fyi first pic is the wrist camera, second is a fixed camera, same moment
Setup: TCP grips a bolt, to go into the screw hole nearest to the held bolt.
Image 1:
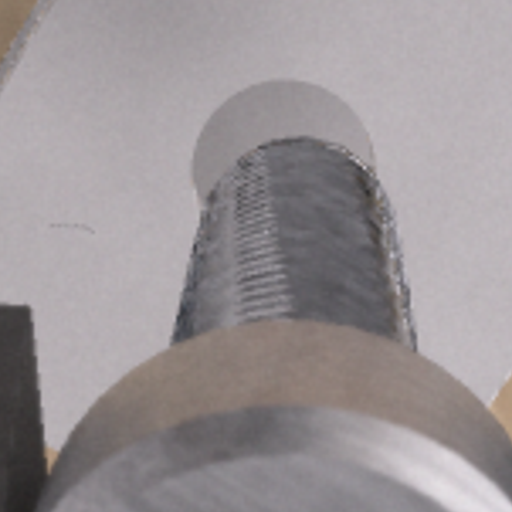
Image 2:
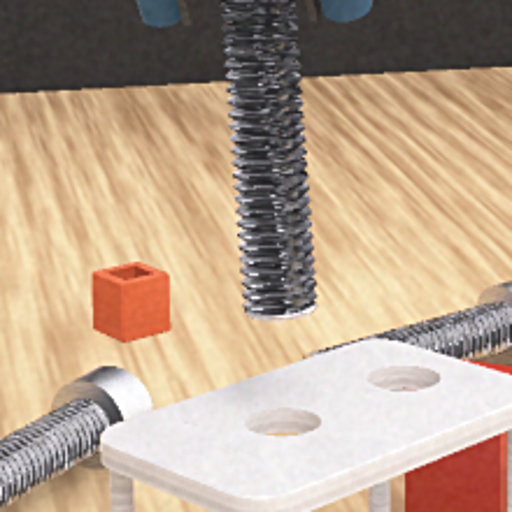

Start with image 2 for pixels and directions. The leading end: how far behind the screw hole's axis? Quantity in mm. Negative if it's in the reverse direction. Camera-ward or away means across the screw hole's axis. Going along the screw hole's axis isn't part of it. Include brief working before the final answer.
Leading end at (281, 310), screw hole at (282, 421)
Gap along the axis ≈ 24.5 mm
Pushed straight in, it lands at (282, 421)
Its miss has a component of 0.0 px toward the viewer
Scale that way ≈ 1.71 px/mm
Offset = 0.0 / 1.71 = 0.0 mm
So: 0.0
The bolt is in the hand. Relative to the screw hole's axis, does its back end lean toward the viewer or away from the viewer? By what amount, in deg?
Away, 1°
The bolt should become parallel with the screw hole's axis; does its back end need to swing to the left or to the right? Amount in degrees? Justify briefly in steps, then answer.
Leading end at (281, 310)
50 mm back along its center line: (263, 75)
If it were straight, that would be at (277, 76)
The difference has a component of 14.1 px to the left
At about 4.9 px/mm, that's 14.1 / 4.9 = 2.9 mm
Its back end leans asin(2.9 / 50) = 3° that way, so its leading end points to the right
So: Right, 3°
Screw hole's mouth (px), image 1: (283, 172)
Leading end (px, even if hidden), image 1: (298, 234)
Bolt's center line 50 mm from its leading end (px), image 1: (293, 422)
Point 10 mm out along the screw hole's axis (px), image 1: (289, 196)
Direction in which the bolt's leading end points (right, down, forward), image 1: [0.02, -0.35, 0.93]
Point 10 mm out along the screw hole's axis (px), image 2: (282, 376)
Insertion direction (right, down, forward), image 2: [0.01, 0.98, 0.18]
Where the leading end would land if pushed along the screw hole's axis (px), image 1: (283, 173)
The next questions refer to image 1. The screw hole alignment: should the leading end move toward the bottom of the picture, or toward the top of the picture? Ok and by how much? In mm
0.0 mm
